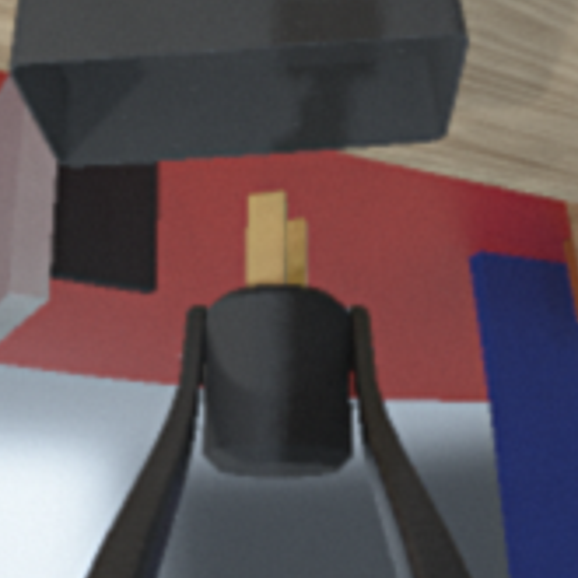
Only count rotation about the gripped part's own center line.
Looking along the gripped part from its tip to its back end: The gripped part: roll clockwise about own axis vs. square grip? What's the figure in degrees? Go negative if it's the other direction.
17.0
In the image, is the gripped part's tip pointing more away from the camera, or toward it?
away
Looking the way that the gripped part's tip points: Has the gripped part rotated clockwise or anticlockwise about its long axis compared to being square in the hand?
anticlockwise
